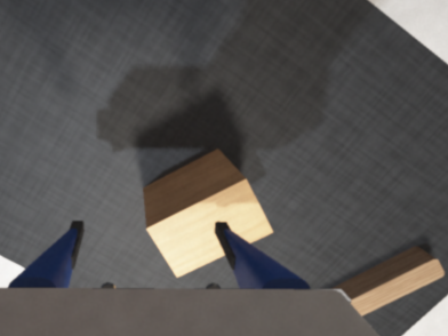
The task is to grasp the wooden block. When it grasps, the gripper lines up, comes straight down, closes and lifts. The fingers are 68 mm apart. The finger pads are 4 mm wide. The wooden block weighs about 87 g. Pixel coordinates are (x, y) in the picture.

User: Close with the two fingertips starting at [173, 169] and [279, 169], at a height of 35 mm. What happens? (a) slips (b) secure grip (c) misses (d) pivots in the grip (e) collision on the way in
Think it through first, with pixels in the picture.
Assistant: Way in: clear.
The fingers overlap it by 22 mm from their tips.
They meet a corner or a slope.
That's too steep for friction to hold.
Answer: a
